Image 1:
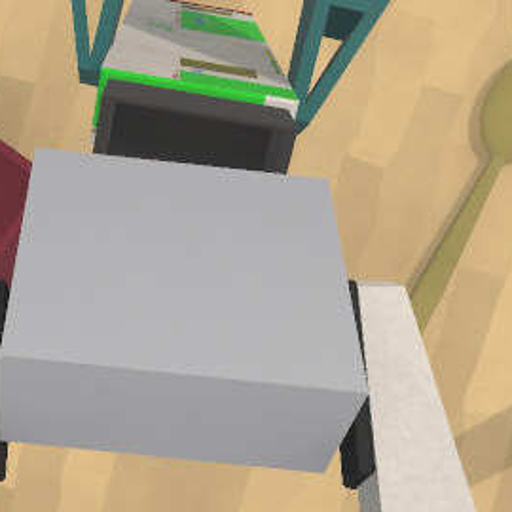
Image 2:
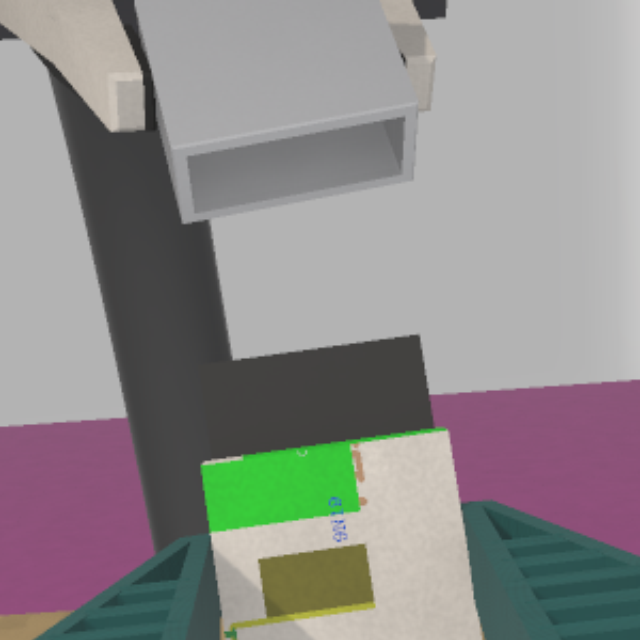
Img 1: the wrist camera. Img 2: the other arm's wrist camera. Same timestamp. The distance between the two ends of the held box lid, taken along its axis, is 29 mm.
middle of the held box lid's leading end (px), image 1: [172, 207]
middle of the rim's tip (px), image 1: [192, 144]
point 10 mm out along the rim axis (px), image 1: [193, 164]
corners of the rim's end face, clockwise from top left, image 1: [101, 95], [298, 129], [281, 193], [91, 159]
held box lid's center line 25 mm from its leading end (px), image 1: [172, 381]
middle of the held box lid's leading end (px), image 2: [297, 165]
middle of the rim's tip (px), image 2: [308, 358]
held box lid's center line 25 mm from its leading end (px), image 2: [259, 42]
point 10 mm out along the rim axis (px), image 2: [297, 285]
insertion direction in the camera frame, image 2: [0.15, 0.98, -0.10]
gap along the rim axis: 26.6 mm
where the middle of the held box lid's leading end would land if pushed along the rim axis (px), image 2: [327, 357]
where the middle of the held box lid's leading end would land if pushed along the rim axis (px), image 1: [174, 146]
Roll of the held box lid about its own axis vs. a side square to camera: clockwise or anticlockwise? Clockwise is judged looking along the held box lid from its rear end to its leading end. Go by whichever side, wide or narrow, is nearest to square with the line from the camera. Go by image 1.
clockwise
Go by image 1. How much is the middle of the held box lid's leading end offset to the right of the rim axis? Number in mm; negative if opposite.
-2.6
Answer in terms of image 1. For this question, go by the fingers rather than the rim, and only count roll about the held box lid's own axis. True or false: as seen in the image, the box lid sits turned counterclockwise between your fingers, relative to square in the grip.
False
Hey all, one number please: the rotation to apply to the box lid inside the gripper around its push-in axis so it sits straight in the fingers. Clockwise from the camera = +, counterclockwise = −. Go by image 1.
-8.6°
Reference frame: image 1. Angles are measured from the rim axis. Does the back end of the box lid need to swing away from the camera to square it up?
No
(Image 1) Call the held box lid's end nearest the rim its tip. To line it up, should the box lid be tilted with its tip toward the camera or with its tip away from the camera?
Tilt it 23.3° with its tip away from the camera.
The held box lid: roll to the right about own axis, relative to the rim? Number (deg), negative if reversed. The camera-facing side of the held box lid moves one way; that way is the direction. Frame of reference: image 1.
-1.8
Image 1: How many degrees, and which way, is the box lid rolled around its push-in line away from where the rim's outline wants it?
1.8° counterclockwise.
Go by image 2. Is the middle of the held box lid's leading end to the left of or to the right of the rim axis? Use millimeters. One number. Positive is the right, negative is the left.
2.5
